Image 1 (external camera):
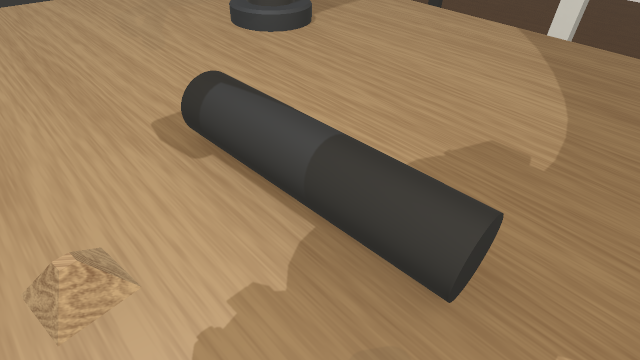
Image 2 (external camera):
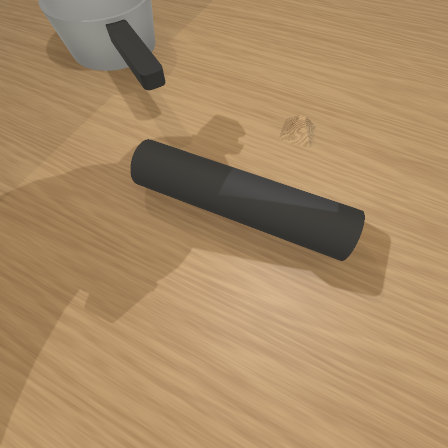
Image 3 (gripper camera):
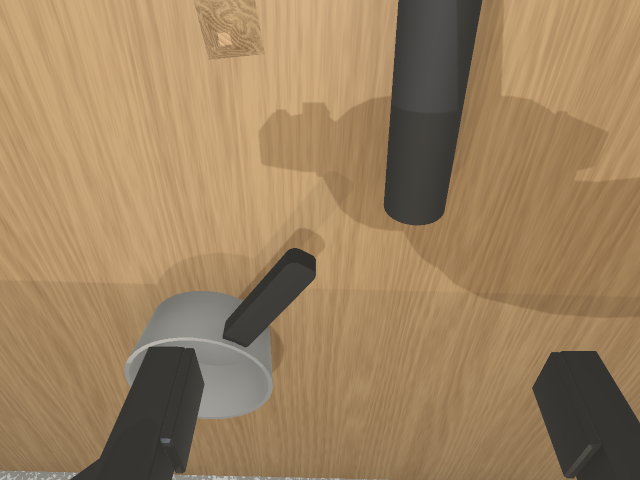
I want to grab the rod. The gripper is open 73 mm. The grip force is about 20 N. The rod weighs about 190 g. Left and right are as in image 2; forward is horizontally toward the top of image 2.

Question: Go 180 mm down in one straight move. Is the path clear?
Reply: No.
